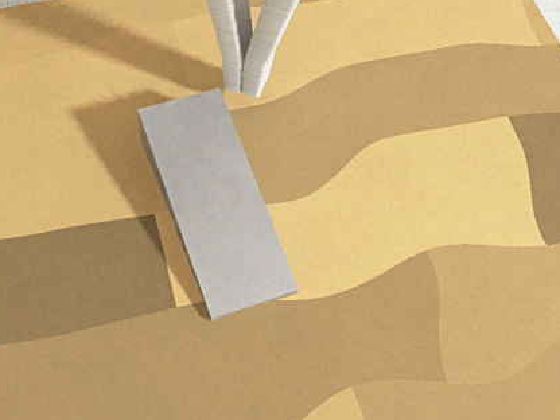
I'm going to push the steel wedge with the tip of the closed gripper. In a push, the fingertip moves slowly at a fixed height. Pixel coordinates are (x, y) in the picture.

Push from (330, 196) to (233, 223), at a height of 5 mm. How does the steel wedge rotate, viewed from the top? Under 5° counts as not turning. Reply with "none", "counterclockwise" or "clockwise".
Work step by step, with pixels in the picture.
In the picture, it goes mostly left.
The center of mass is at (205, 179).
The push's line passes below the center of mass.
Pushing left, below the center of mass, turns it clockwise.
Answer: clockwise
